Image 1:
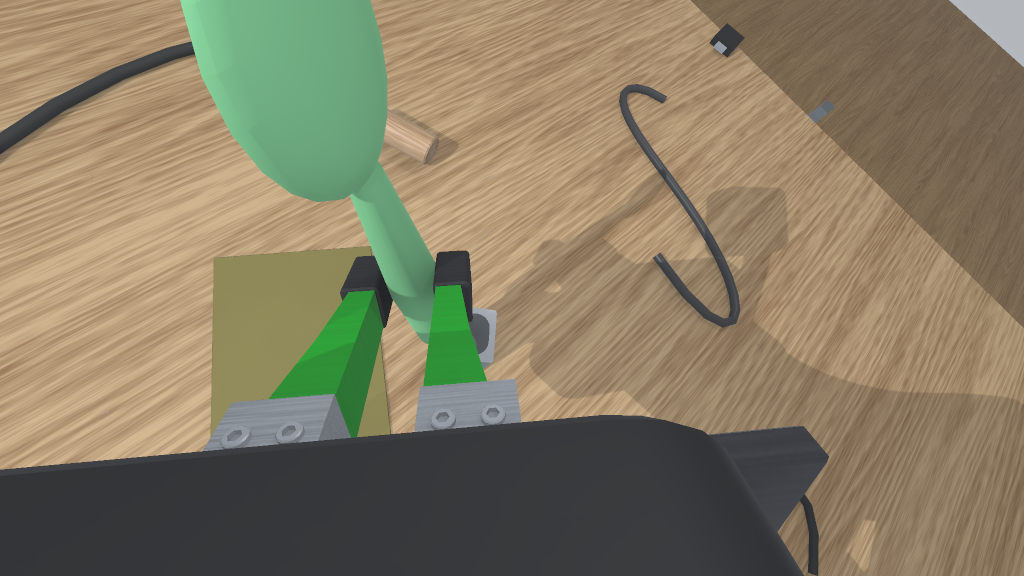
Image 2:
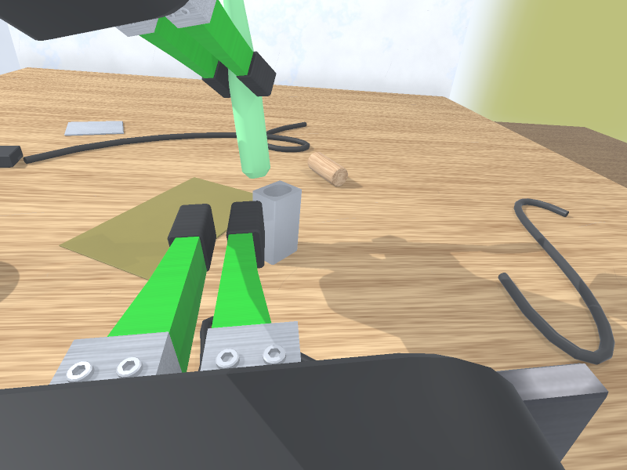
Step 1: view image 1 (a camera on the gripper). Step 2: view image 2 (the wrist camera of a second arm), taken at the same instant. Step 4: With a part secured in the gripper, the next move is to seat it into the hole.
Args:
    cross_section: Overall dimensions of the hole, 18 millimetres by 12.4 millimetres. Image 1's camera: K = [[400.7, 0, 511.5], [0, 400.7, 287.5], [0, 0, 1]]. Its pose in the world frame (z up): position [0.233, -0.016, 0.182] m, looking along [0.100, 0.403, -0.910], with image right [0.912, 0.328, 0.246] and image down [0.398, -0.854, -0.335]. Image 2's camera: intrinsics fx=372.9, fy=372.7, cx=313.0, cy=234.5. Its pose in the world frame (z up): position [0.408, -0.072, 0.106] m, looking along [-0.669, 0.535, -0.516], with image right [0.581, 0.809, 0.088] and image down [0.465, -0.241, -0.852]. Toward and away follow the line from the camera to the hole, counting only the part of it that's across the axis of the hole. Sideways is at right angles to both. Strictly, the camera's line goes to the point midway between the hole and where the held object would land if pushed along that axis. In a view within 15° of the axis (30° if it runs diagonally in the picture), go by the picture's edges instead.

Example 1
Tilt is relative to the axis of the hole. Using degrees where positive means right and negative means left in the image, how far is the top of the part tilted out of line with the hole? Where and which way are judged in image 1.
-11.0°

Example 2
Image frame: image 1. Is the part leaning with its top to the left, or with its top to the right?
Top to the left

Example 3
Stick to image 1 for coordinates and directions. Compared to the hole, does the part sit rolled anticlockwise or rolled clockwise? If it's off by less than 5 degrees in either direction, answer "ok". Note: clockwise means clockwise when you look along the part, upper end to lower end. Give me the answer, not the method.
clockwise

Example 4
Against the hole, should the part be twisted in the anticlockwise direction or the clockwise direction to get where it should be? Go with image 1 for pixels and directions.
anticlockwise

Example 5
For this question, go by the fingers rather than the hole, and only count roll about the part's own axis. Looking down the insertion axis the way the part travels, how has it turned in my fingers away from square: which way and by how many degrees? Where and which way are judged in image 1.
Clockwise, 28.7 degrees

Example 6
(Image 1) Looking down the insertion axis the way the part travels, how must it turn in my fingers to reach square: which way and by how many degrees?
Counterclockwise, 28.7 degrees
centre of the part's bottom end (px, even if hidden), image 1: (437, 327)
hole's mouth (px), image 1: (474, 333)
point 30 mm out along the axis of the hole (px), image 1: (488, 314)
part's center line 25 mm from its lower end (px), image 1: (427, 308)
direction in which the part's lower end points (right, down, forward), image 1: [-0.05, 0.36, 0.93]
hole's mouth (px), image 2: (277, 190)
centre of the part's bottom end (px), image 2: (257, 176)
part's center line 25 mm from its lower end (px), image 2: (251, 132)
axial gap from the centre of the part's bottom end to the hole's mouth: 3 mm
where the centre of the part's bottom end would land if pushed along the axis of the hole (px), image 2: (257, 181)
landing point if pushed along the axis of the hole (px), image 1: (436, 329)

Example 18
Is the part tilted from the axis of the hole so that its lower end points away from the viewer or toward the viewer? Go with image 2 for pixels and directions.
toward
